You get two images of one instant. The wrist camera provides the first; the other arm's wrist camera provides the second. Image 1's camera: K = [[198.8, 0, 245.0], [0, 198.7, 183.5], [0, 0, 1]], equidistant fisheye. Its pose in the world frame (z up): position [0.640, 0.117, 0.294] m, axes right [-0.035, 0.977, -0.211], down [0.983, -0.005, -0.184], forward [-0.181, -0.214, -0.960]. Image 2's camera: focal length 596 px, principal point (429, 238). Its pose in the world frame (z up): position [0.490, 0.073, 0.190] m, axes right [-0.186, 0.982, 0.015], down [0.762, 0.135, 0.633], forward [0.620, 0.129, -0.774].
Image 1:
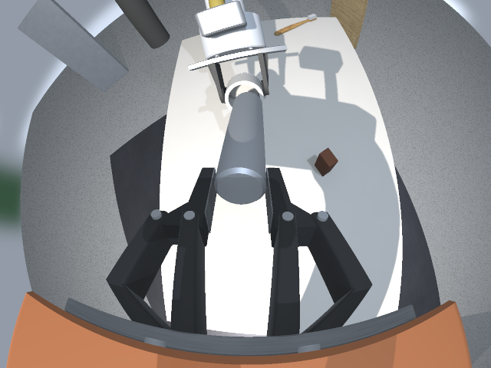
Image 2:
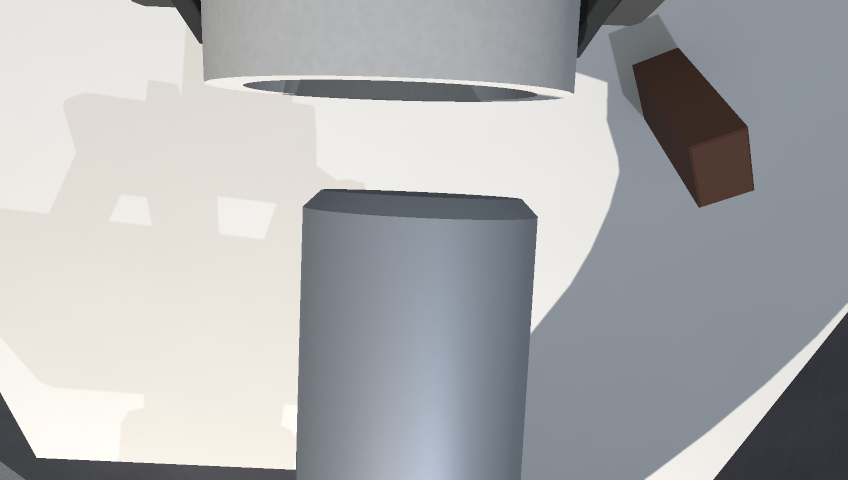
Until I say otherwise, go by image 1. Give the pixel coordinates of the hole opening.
(244, 98)

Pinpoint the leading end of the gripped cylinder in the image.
(248, 104)

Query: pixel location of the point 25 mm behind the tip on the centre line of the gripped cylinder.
(246, 115)

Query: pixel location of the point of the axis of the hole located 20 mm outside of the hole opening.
(243, 107)

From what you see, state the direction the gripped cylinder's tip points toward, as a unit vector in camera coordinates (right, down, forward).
[0.05, -0.71, 0.70]

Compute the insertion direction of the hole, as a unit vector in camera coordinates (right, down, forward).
[0.01, -0.76, 0.65]

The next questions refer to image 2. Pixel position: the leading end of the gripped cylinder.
(421, 193)

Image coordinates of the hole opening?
(392, 92)

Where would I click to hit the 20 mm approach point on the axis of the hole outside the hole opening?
(389, 263)

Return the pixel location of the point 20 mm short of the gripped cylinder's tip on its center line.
(414, 356)

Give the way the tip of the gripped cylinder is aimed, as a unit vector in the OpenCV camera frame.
[0.05, -0.99, -0.10]

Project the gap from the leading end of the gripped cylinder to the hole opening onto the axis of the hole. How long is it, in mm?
11.7 mm

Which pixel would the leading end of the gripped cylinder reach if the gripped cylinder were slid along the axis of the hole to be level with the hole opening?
(424, 94)

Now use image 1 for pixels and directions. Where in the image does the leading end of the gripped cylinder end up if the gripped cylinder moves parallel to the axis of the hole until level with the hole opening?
(247, 99)

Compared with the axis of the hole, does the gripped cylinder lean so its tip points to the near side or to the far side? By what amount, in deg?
4 deg to the far side

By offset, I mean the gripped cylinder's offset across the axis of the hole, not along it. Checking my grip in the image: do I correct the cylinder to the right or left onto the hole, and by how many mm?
Left, 3.9 mm

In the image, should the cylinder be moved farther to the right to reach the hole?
No

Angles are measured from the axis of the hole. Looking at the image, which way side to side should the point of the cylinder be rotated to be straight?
Left

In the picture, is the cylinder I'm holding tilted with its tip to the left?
No

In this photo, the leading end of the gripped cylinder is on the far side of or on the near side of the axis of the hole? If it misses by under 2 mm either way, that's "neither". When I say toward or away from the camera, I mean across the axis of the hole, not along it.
neither
